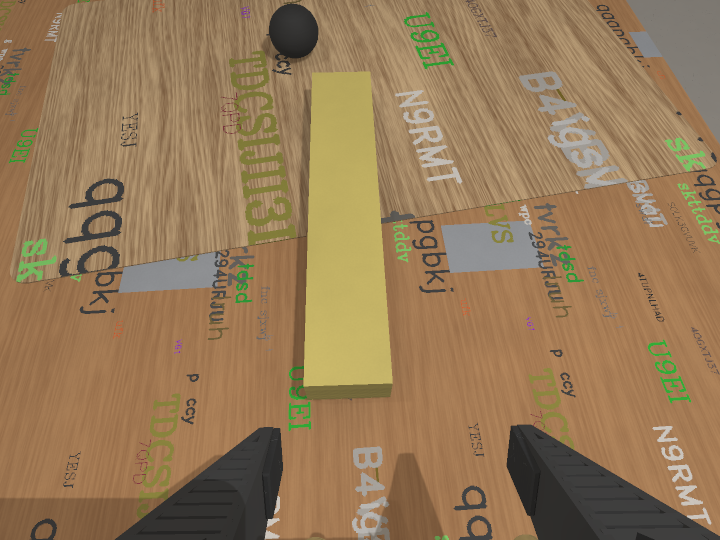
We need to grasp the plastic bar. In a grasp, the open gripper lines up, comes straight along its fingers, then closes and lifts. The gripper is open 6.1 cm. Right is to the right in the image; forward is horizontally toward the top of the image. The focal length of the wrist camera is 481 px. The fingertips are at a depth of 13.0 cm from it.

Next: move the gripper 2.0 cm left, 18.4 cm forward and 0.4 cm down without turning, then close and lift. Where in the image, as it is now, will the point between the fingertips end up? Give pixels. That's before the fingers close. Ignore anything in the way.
(337, 46)

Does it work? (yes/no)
no
